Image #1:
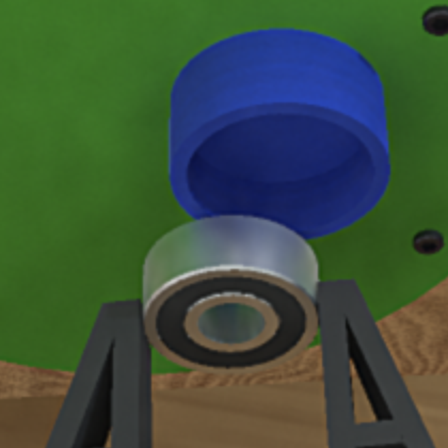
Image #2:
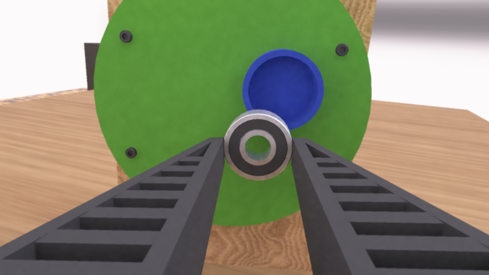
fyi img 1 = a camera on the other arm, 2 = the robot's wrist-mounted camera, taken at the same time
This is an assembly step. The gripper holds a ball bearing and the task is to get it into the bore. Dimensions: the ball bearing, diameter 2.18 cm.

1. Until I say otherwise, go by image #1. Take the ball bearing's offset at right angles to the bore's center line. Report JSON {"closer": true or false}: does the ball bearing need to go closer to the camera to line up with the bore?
{"closer": true}
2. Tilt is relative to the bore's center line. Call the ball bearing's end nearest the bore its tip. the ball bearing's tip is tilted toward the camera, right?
no
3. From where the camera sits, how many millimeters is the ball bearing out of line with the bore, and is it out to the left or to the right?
6 mm, to the left
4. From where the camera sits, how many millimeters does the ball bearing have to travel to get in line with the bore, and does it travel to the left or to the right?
6 mm, to the right
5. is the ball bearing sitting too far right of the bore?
no
